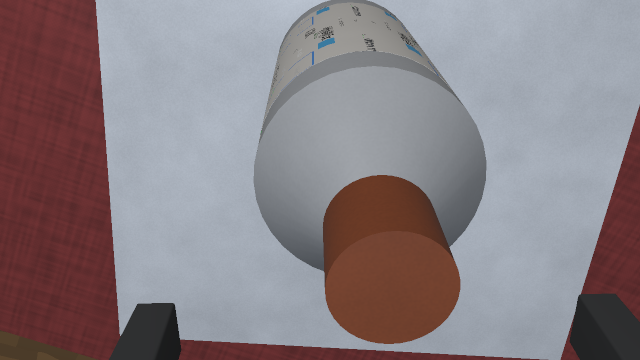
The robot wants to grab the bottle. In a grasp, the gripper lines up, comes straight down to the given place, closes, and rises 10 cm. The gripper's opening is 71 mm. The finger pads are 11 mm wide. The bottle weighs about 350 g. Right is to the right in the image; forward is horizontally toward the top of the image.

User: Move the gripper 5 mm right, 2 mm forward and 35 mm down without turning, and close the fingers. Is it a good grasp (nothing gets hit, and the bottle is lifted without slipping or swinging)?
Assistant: Yes.
